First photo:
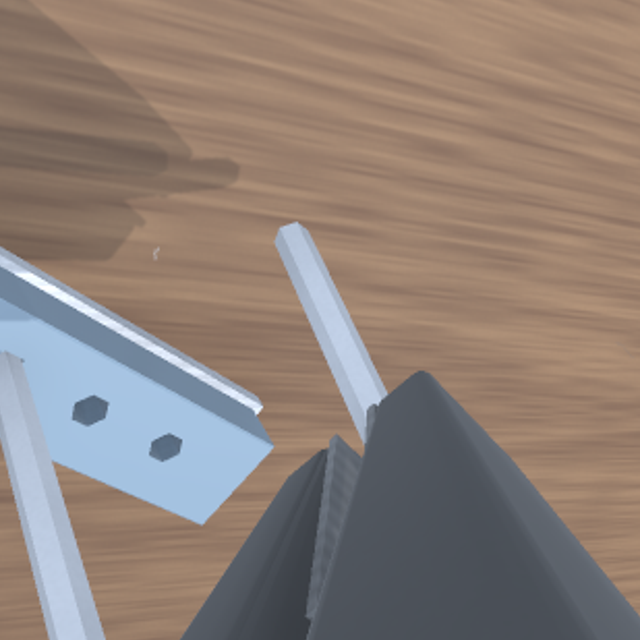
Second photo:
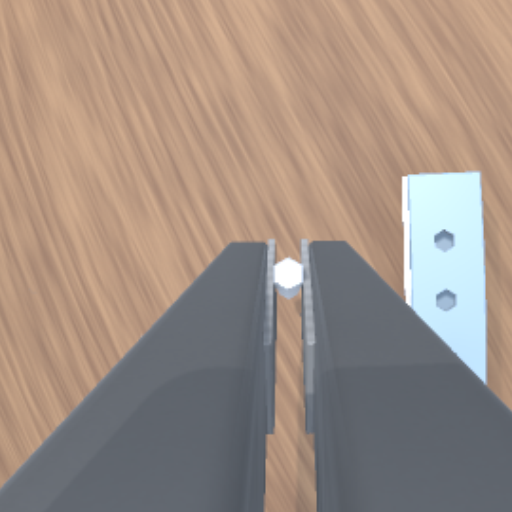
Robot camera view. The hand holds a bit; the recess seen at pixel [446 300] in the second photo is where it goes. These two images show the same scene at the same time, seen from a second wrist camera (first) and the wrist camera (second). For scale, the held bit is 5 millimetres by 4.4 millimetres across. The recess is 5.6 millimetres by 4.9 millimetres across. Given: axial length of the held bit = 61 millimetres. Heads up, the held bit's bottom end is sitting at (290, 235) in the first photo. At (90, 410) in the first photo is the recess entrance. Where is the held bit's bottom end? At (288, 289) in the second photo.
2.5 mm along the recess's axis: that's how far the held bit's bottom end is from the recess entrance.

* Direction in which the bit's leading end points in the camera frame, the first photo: [-0.35, -0.66, 0.67]
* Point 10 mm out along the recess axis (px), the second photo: (449, 301)
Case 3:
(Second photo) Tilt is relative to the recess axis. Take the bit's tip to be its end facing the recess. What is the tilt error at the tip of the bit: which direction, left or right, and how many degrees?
Left, 10°
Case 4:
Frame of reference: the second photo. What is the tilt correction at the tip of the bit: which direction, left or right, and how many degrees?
Right, 10°
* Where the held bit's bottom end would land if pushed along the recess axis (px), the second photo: (290, 289)
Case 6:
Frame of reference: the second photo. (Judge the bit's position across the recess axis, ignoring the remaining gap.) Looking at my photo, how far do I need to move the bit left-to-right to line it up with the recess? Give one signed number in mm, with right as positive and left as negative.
+38.4 mm
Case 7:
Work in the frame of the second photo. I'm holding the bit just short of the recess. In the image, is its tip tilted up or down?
Down
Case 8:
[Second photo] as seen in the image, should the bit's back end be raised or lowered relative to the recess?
it should be lowered.
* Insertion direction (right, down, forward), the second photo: [0.18, 0.14, 0.97]
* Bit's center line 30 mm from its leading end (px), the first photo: (359, 383)
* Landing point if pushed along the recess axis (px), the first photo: (284, 227)
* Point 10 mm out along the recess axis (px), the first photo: (106, 453)
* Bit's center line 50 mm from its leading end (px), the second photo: (288, 278)
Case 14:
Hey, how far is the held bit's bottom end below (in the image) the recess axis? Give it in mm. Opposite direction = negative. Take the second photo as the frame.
-3.2
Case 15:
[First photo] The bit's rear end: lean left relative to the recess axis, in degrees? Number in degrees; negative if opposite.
8
